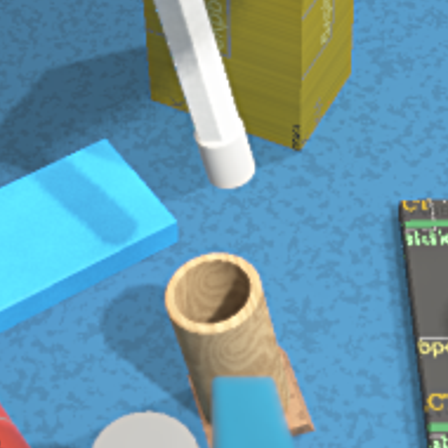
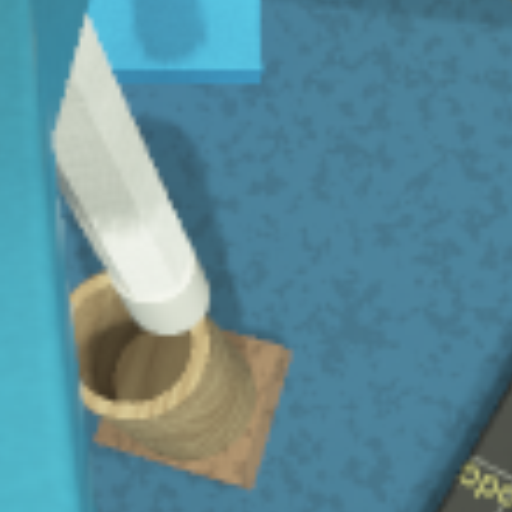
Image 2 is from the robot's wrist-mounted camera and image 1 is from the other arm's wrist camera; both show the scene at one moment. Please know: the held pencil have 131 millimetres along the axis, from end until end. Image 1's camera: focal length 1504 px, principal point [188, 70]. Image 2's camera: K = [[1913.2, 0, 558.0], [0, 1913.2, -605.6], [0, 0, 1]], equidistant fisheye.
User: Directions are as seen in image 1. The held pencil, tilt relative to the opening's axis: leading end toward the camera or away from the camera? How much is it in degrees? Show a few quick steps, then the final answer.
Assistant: If it were straight, the held pencil would be seen about 42° from end-on
It's seen about 48° from end-on
Its back end leans 48 - 42 = 6° away from the camera, so its leading end points toward the camera
Final answer: toward, 6°
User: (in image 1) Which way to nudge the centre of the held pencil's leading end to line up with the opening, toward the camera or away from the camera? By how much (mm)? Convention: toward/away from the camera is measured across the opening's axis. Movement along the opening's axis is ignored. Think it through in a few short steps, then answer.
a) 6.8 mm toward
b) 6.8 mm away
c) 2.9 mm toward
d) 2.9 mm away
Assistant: Image 1: leading end at [232, 175], opening at [212, 291]
Image 2: leading end at [169, 298], opening at [128, 342]
Let g be the gap along the axis, d the offset away from image 1's camera, and s the offset to the right in image 1
s ≈ 10.5 mm
In image 1 it looks 20.5 mm out along the axis: 0.61 g + 0.79 d - 0.02 s = 20.5
In image 2 it looks 6.9 mm across the axis (right is positive): 0.92 d + 0.4 s = 6.9
Solving: g = 30.2 mm, d = 2.9 mm
Final answer: c
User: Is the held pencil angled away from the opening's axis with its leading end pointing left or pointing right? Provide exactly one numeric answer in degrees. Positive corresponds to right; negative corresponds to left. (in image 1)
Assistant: 1
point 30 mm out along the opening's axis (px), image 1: [184, 201]
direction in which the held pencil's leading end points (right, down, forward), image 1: [0.24, 0.76, 0.61]
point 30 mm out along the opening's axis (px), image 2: [75, 292]
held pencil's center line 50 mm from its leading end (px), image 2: [78, 120]
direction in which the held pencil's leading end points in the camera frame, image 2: [-0.01, 0.72, 0.70]
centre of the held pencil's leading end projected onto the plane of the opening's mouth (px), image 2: [213, 347]
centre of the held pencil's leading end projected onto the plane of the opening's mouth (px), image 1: [257, 266]
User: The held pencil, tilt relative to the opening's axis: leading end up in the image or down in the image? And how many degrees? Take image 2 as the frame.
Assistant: down, 7°
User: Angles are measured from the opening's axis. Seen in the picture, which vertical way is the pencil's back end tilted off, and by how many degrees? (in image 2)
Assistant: Up, 7°
